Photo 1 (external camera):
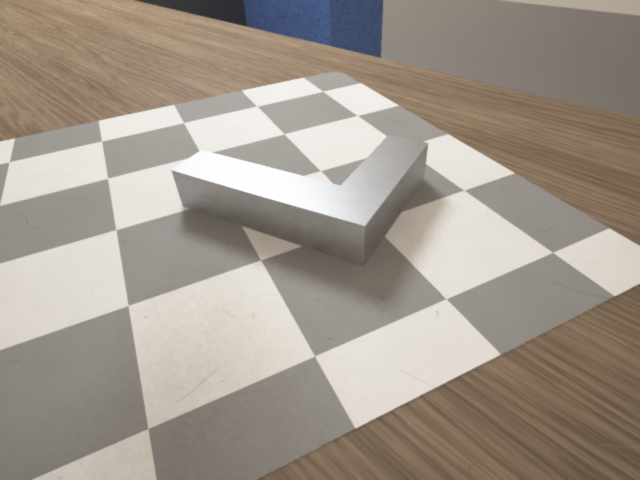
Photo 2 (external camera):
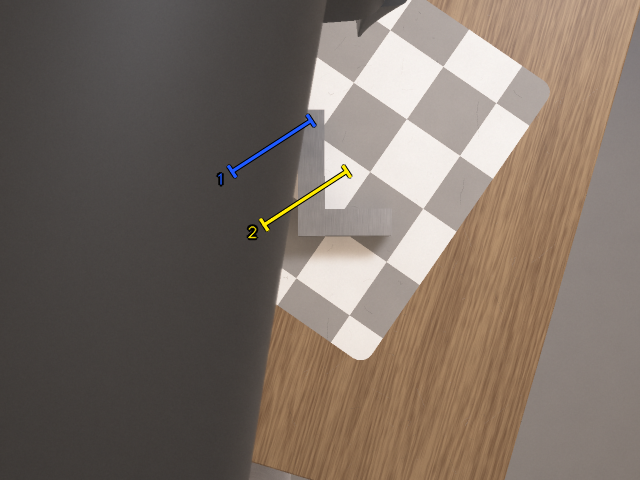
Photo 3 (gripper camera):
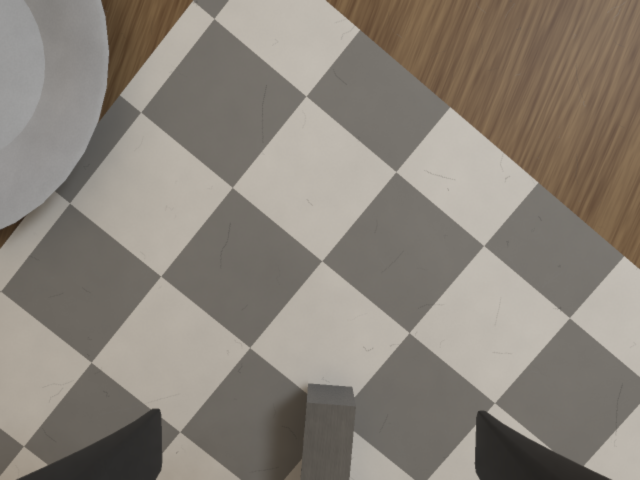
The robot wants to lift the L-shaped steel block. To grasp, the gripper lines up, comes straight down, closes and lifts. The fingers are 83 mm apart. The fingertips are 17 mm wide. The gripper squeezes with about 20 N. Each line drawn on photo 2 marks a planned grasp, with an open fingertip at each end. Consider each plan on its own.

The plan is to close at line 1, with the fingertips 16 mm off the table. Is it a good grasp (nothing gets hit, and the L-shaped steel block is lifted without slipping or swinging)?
No

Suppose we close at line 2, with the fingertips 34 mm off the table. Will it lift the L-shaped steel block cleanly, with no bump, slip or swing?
No.

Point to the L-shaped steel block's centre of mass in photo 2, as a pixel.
(327, 191)
